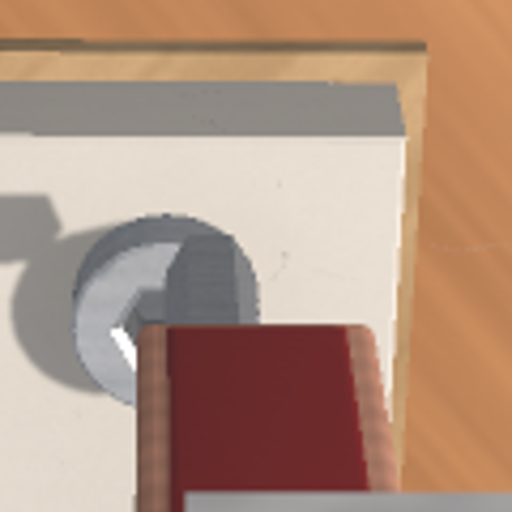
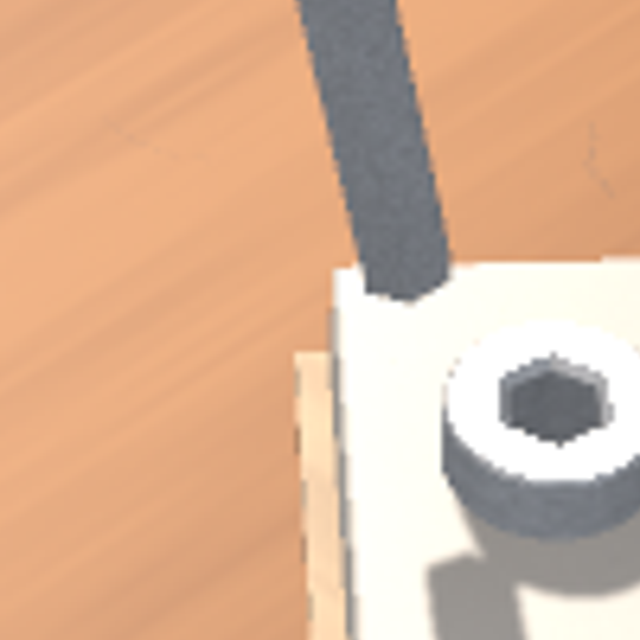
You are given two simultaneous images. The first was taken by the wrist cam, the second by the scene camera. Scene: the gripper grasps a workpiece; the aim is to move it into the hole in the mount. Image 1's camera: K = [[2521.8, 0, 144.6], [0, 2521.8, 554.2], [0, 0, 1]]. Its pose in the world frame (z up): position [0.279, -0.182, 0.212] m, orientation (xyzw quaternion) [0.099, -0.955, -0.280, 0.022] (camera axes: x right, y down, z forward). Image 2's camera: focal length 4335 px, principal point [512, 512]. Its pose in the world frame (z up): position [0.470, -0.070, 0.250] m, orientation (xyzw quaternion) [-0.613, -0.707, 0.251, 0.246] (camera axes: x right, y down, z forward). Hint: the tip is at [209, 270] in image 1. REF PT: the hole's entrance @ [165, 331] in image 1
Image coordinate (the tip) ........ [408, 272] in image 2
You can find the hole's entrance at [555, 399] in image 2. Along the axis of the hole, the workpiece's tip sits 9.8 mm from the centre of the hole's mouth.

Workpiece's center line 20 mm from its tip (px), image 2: [362, 67]
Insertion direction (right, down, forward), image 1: [0.01, -0.54, 0.84]
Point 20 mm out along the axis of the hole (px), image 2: [569, 200]
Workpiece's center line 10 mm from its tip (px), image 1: [211, 307]
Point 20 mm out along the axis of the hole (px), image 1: [163, 450]
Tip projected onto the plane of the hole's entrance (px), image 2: [405, 367]
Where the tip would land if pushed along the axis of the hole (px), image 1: [208, 218]
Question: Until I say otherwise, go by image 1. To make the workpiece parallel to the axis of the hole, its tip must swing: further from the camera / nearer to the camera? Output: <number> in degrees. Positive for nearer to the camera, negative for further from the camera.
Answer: 10.2
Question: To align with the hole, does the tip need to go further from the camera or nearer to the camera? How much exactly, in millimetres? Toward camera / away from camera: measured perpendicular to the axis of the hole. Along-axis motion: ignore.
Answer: Further, 10.5 mm
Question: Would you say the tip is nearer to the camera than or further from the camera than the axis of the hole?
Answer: Nearer
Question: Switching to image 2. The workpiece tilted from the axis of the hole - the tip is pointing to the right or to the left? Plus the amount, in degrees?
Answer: Right, 10.2°
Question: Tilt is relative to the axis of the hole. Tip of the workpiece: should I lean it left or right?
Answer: Left.
